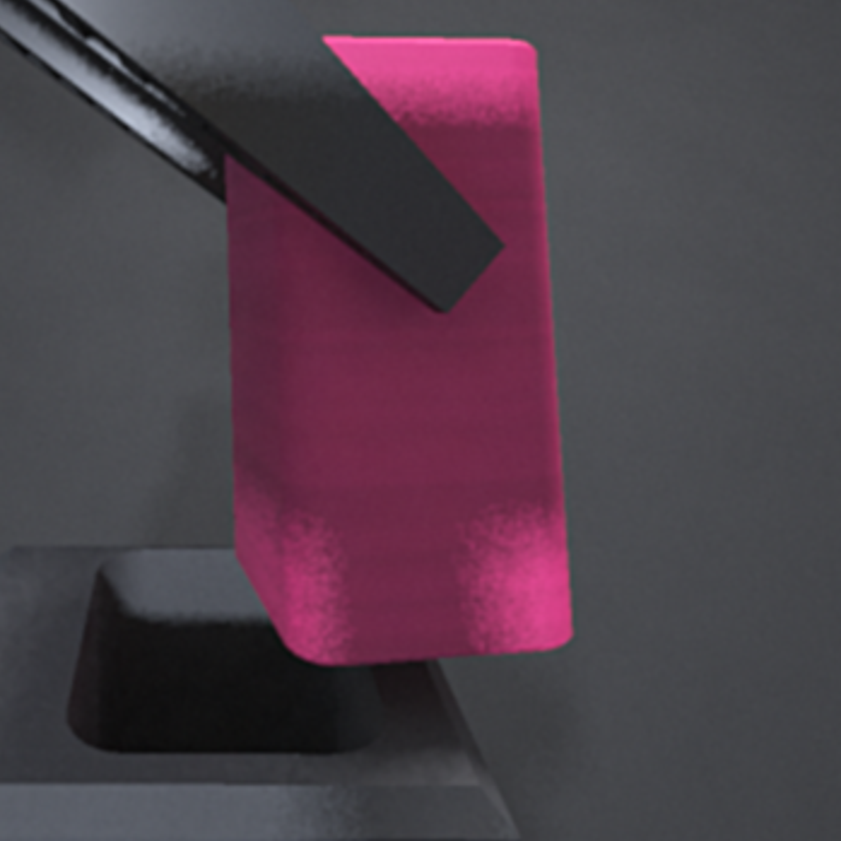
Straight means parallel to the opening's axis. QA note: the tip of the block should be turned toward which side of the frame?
Left

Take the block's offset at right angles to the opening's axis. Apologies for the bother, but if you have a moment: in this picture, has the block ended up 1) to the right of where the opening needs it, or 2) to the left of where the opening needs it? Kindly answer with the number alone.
1

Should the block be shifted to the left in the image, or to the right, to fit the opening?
It should be shifted to the left.

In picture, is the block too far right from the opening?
Yes

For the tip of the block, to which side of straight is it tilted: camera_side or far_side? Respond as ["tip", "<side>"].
["tip", "camera_side"]

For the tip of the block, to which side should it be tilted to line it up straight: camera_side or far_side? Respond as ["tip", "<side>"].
["tip", "far_side"]

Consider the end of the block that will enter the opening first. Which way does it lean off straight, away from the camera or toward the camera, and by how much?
Toward the camera, 9°

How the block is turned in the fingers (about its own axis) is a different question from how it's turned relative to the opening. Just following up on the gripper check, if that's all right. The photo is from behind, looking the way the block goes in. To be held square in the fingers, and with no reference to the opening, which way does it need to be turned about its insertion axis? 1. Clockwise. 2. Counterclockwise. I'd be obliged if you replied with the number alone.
1

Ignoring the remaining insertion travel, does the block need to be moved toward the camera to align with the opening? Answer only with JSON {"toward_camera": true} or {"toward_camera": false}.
{"toward_camera": true}

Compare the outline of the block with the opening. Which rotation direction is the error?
Counterclockwise
